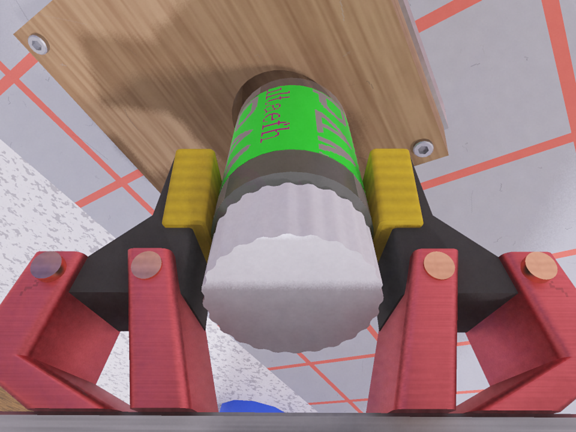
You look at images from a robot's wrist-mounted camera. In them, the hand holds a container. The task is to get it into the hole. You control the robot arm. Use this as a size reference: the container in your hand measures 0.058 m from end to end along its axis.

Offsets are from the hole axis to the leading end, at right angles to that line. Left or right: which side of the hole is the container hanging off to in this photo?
right

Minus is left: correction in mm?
-2.6 mm

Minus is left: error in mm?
2.6 mm

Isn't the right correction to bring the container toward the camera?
No

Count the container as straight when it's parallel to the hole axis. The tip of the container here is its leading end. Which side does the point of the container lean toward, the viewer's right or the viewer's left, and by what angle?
The viewer's left, 8°

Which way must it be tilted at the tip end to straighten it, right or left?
right

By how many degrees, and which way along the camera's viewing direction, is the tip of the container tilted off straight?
8° away from the camera
